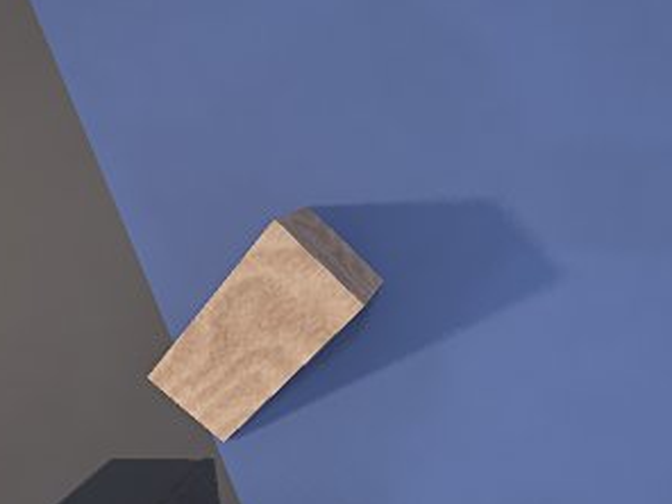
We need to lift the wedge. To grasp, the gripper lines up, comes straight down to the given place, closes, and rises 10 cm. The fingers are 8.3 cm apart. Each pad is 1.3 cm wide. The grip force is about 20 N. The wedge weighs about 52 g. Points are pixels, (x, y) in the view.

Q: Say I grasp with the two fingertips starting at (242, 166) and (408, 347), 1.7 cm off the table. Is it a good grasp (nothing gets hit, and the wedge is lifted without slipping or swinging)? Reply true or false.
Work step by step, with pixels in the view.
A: Way in: clear.
The fingers overlap it by 2.8 cm from their tips.
Width at the pads: 3.8 cm
Once gripped, the pads press on it head-on.
Weight: about 52 g
Center of mass: (277, 313), 3.0 cm horizontally from the middle of where it's gripped
The pads can hold that.
Answer: true
